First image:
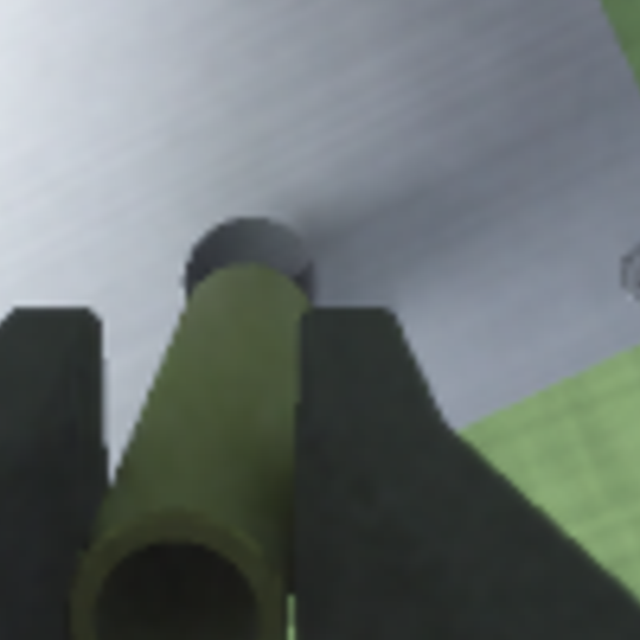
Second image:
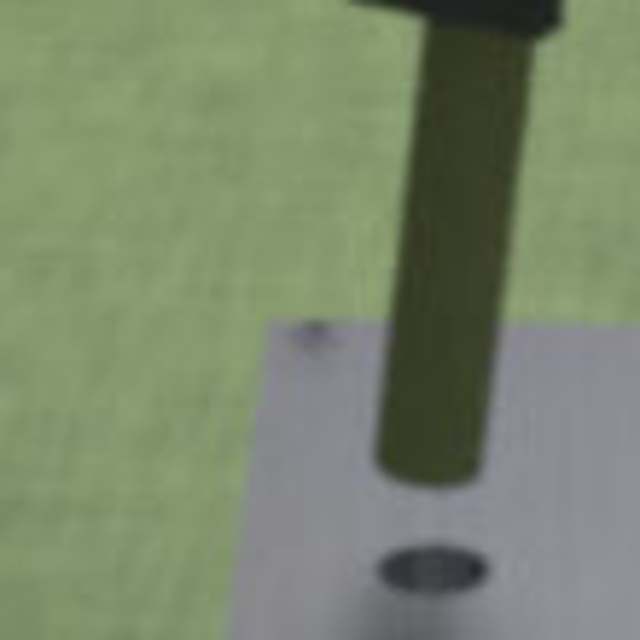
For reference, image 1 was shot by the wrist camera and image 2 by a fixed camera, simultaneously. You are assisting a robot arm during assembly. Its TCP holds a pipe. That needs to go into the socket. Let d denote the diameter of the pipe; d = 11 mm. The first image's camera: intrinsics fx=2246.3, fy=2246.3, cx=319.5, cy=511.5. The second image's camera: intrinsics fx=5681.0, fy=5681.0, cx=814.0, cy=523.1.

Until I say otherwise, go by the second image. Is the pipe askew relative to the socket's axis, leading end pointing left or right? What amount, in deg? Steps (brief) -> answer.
Leading end at (427, 463)
30 mm back along its center line: (461, 188)
If it were straight, that would be at (428, 182)
The difference has a component of 32.4 px right
At about 10.42 px/mm, that's 32.4 / 10.42 = 3.1 mm
Its rear end leans asin(3.1 / 30) = 6° that way, so its leading end points left
Final answer: 6 degrees left

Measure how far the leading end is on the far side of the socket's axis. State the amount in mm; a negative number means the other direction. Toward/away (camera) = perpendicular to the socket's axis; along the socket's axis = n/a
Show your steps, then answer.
The second image: leading end at (427, 463), socket at (434, 569)
The first image: leading end at (248, 332), socket at (251, 283)
Let g be the gap along the axis, d the offset away from the second image's camera, and s the offset to the right in the second image
s ≈ -0.7 mm
In the second image it looks 10.4 mm out along the axis: 0.9 g + 0.45 d = 10.4
In the first image it looks 0.1 mm across the axis (right is positive): -0.82 d - 0.57 s = 0.1
Solving: g = 11.4 mm, d = 0.4 mm
Final answer: 0.4

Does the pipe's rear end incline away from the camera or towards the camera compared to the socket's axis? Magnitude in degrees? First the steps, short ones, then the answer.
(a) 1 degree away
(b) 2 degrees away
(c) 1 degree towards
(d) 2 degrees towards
Leading end at (427, 463)
30 mm back along its center line: (461, 188)
If it were straight, that would be at (428, 182)
The difference has a component of 4.6 px towards the camera
At about 4.0 px/mm, that's 4.6 / 4.0 = 1.2 mm
Its rear end leans asin(1.2 / 30) = 2° that way, so its leading end points away from the camera
Final answer: d
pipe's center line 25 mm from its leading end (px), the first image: (231, 400)
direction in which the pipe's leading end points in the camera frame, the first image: [0.02, -0.27, 0.96]
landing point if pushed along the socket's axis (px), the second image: (427, 568)
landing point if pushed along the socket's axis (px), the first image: (252, 292)
